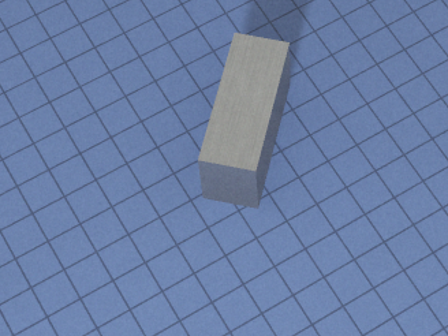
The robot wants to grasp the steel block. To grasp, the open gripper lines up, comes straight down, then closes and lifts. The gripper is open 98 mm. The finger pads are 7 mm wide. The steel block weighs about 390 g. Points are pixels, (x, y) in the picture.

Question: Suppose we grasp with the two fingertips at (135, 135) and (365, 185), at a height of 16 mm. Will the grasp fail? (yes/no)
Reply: no
